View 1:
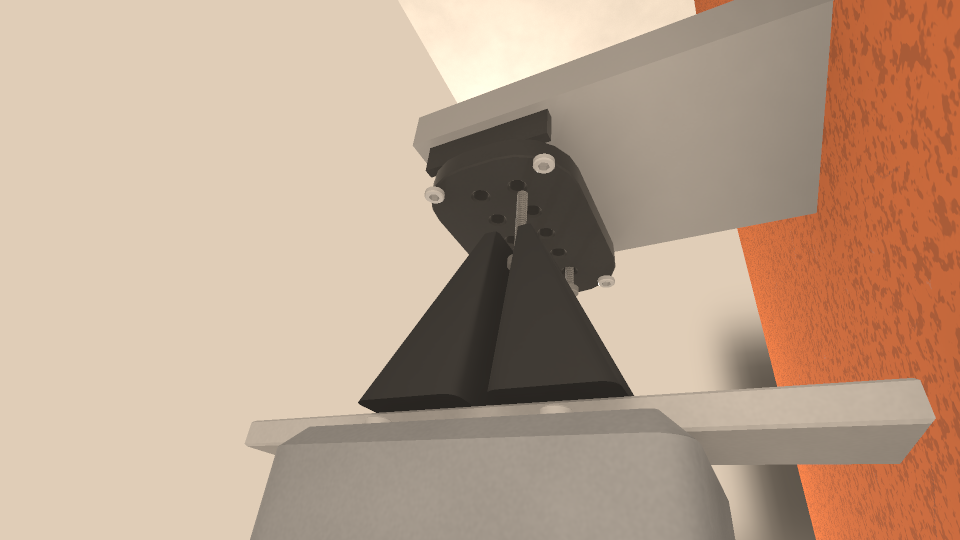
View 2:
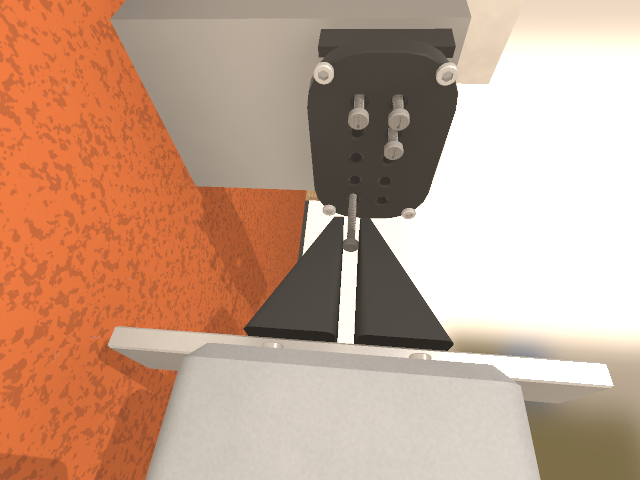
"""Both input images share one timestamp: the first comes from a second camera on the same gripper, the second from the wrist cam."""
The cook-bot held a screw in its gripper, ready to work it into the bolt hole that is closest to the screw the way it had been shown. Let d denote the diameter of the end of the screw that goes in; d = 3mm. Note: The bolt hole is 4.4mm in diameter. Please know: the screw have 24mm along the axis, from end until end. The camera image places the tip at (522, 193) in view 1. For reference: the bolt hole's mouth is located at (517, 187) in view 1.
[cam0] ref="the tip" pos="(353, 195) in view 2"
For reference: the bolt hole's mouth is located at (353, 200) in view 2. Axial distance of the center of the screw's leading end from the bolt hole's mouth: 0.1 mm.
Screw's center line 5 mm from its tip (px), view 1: (521, 208)
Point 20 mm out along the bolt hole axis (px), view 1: (513, 247)
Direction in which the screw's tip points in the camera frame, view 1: [0.09, -0.84, 0.54]
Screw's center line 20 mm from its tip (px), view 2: (350, 238)
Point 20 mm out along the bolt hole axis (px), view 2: (351, 243)
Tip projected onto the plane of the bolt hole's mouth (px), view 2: (353, 195)
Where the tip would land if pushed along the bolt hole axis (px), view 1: (522, 193)
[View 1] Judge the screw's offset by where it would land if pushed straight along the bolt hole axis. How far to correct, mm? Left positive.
1.6 mm
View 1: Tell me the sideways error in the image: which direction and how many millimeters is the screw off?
Right, 1.6 mm
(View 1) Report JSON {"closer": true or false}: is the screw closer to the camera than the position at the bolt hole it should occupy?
{"closer": false}
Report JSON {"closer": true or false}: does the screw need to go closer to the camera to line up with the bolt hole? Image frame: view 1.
{"closer": true}
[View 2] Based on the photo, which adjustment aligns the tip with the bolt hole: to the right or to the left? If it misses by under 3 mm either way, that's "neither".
neither
